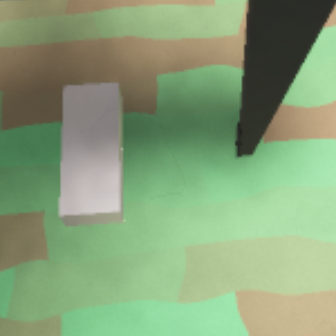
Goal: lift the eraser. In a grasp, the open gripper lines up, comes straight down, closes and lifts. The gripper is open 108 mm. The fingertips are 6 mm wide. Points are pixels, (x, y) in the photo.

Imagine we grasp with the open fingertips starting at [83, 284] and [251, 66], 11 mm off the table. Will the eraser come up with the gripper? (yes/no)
no
